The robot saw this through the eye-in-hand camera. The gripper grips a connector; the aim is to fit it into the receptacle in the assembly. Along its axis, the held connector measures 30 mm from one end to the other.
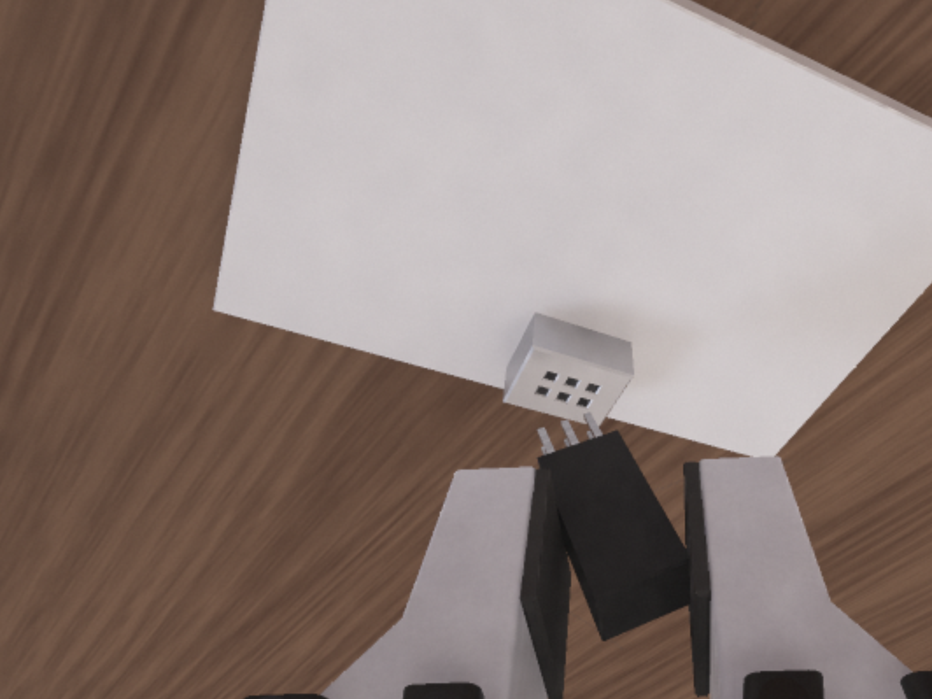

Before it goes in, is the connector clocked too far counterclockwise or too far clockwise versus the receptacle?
counterclockwise
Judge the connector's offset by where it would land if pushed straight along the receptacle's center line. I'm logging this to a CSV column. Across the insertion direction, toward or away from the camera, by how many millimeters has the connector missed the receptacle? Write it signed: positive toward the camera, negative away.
0.8
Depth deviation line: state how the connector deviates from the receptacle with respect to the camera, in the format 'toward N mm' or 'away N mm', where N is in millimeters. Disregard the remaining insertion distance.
toward 0.8 mm
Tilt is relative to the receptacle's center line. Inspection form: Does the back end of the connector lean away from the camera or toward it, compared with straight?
The back end leans 10° toward the camera.
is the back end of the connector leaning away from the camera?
no
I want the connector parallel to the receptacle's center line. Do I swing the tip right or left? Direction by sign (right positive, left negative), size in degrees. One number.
18
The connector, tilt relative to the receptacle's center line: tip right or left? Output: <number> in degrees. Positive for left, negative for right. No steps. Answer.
18
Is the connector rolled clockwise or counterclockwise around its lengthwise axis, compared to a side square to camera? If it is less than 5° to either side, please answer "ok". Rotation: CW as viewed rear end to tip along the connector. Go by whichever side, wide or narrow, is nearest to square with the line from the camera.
clockwise
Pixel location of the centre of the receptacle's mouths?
(567, 390)
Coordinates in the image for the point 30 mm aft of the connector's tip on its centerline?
(645, 598)
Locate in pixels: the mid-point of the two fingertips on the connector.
(623, 521)
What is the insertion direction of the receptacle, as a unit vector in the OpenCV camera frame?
[-0.06, -0.62, 0.78]
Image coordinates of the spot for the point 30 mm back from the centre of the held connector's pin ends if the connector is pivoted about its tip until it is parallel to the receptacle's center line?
(562, 639)
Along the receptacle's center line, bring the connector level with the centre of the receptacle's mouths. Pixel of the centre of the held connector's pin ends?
(567, 386)
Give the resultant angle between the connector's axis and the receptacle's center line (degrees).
21°
